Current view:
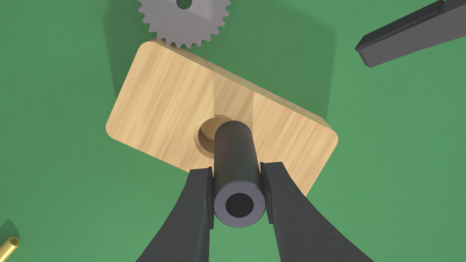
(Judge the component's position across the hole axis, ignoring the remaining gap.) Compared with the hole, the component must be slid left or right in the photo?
Left
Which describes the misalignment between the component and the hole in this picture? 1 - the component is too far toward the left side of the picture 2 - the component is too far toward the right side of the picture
2
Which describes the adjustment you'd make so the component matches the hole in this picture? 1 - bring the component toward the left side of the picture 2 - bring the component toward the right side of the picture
1
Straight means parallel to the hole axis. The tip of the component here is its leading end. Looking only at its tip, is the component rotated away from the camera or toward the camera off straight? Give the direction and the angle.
Toward the camera, 3°
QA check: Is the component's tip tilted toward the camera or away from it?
The tip is tilted 3° toward the camera.
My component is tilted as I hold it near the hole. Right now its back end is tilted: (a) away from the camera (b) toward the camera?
a
